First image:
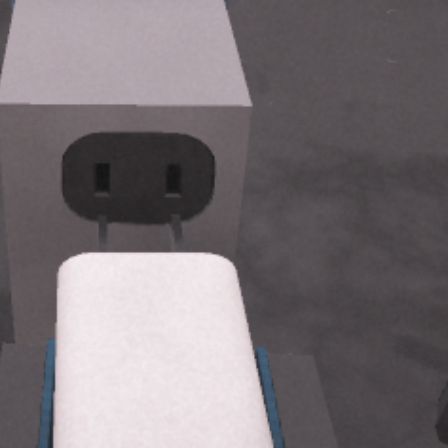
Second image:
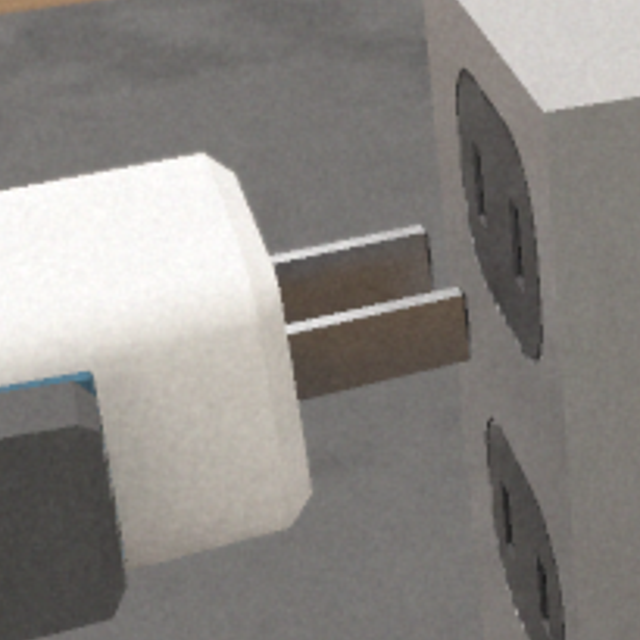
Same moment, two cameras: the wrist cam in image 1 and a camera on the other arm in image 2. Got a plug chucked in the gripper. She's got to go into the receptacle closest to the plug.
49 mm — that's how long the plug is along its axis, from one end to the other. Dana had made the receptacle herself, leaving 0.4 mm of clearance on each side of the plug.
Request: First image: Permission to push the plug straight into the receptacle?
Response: No. Shift the plug 6.4 mm nearer to the camera. Then push it straight in.
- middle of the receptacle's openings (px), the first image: (137, 180)
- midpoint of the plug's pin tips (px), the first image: (138, 226)
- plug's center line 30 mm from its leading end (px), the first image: (151, 385)
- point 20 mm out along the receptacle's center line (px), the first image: (142, 269)
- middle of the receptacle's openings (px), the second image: (496, 213)
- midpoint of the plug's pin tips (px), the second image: (448, 289)
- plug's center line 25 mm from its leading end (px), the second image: (146, 357)
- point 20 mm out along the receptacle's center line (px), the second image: (257, 256)
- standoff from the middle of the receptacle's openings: 4.7 mm
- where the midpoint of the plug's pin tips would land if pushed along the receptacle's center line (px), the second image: (502, 279)
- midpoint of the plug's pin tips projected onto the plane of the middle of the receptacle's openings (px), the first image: (137, 206)
